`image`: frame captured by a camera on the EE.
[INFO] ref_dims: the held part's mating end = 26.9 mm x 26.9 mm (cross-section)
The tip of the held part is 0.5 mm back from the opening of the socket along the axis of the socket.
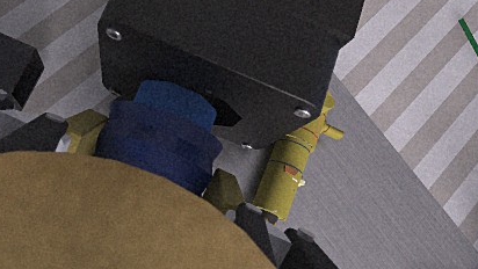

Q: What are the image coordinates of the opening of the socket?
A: (198,107)
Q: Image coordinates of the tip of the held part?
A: (177,99)
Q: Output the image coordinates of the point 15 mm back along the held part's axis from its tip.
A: (162,139)
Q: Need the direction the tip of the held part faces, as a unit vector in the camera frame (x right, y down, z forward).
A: [0.34, -0.90, 0.26]
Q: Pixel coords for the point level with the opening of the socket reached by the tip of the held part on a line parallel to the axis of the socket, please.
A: (178,98)
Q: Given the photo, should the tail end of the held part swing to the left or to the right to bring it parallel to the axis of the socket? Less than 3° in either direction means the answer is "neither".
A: neither
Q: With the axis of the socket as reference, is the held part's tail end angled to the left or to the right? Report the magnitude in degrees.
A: 0°
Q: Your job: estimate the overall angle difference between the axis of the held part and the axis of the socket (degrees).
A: 0
